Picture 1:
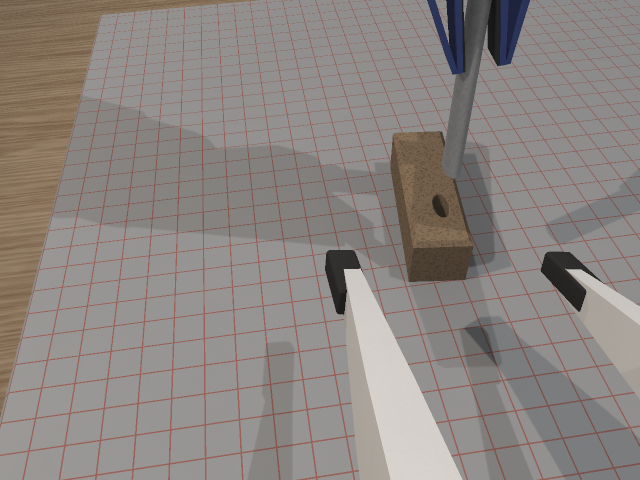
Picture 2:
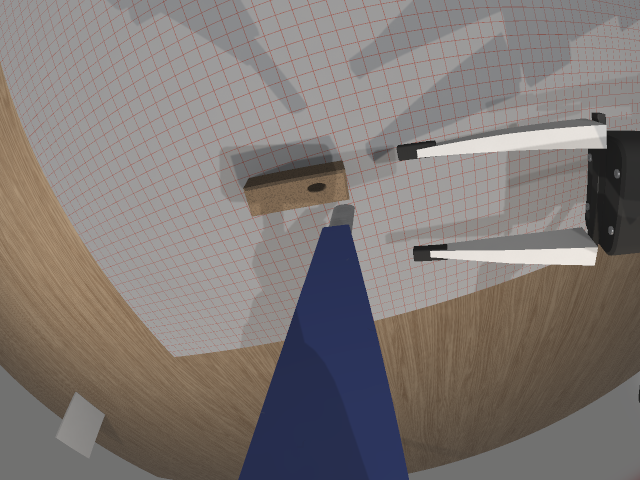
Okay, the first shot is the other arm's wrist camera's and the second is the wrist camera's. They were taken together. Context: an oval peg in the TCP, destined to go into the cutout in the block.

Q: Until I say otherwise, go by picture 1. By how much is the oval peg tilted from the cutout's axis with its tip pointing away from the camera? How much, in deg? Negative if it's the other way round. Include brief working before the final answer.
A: Tip at (450, 171)
50 mm back along its center line: (475, 21)
If it were straight, that would be at (475, 33)
The difference has a component of 14.4 px farther from the camera
At about 1.68 px/mm, that's 14.4 / 1.68 = 8.6 mm
Its back end leans asin(8.6 / 50) = 10° that way, so its tip points closer to the camera
Final answer: -10
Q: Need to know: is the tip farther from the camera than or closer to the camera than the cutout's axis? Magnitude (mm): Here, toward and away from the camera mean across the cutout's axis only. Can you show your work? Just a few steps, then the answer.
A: Picture 1: tip at (450, 171), cutout at (441, 205)
Picture 2: tip at (344, 208), cutout at (316, 187)
Let g be the gap along the axis, d the offset away from picture 1's camera, and s the offset to the right in picture 1
s ≈ 1.2 mm
In picture 1 it looks 12.0 mm out along the axis: 0.73 g + 0.68 d = 12.0
In picture 2 it looks 15.7 mm across the axis (right is positive): -0.99 d + 0.12 s = 15.7
Solving: g = 31.1 mm, d = -15.7 mm
Final answer: closer, 15.7 mm
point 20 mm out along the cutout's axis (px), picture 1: (447, 166)
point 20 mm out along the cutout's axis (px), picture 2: (317, 199)
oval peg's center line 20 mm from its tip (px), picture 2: (341, 224)
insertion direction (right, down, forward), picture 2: [-0.02, -0.53, 0.85]
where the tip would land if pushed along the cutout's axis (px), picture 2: (340, 188)
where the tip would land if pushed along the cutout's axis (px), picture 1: (439, 233)
